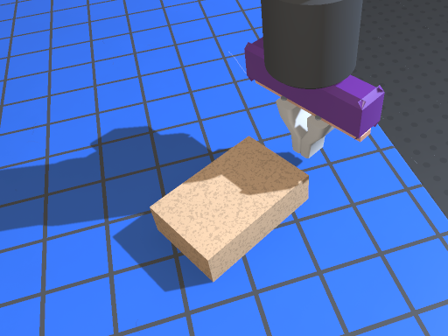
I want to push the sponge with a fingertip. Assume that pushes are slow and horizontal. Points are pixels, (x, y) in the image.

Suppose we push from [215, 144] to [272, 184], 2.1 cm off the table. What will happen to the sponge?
It slides, and turns clockwise by about 40° (seen from above).
